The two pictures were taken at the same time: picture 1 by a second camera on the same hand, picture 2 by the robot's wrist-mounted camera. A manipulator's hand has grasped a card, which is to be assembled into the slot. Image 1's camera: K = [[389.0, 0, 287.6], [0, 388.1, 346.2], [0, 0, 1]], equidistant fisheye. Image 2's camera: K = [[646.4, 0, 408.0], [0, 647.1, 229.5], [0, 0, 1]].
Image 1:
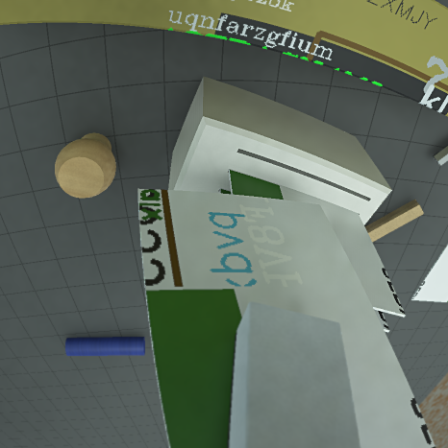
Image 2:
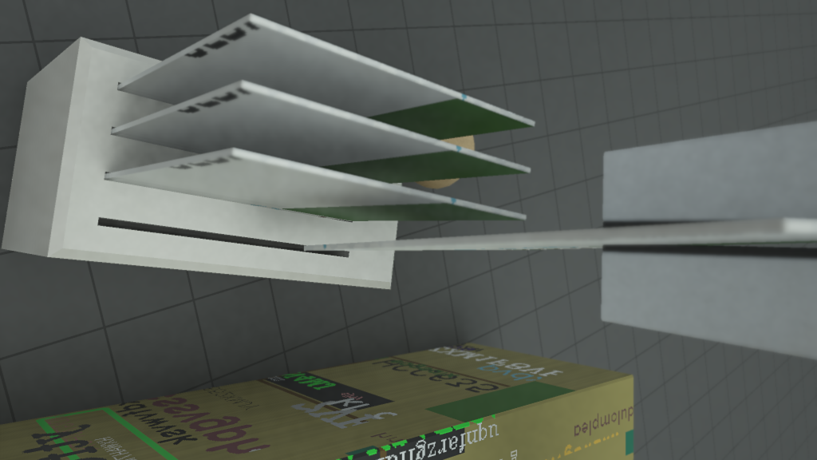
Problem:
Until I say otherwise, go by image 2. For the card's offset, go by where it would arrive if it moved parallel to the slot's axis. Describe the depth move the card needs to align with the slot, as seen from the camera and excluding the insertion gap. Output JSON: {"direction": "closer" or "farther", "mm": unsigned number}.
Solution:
{"direction": "closer", "mm": 29}
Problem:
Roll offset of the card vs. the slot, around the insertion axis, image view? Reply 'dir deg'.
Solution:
ccw 6.7
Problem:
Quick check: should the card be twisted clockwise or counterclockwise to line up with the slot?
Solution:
clockwise
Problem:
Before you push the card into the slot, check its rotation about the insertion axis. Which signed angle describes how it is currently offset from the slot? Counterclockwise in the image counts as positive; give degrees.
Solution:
+6.7°
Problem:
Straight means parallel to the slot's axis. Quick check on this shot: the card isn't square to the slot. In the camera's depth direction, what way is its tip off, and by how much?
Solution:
Away from the camera, 8.7°
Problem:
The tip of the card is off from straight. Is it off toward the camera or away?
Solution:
away
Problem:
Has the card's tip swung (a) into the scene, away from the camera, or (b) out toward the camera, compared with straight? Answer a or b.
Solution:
a
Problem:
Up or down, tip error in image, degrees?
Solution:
Down 2.4°
